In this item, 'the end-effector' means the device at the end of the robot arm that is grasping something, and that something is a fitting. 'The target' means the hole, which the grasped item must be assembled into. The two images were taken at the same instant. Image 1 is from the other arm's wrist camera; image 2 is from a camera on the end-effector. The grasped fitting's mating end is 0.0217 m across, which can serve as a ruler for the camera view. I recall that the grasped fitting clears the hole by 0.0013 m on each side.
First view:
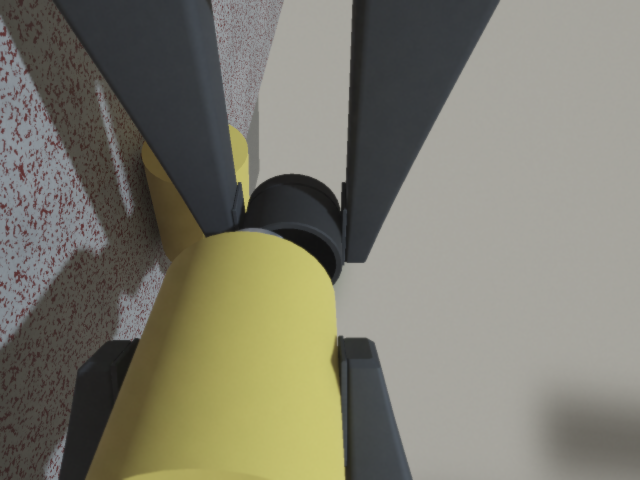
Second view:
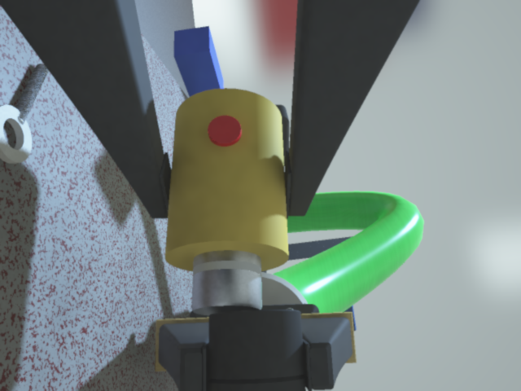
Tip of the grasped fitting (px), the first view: (256, 261)
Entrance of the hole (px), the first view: (289, 265)
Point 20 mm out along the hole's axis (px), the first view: (285, 322)
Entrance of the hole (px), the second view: (254, 313)
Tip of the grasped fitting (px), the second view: (226, 311)
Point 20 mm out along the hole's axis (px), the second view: (252, 248)
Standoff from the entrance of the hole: 1 mm
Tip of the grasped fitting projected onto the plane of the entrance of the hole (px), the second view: (226, 314)
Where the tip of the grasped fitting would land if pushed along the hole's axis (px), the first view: (256, 258)

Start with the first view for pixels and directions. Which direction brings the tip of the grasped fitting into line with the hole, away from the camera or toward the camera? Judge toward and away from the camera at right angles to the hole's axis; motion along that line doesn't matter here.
Away

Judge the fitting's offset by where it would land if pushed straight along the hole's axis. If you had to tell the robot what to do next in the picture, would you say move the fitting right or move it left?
I'd say move it right.

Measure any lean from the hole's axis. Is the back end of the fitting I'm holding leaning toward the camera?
Yes.

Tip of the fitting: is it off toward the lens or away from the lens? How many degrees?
Away from the lens, 4.8°

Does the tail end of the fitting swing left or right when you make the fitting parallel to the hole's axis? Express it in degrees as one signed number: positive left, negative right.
0.2
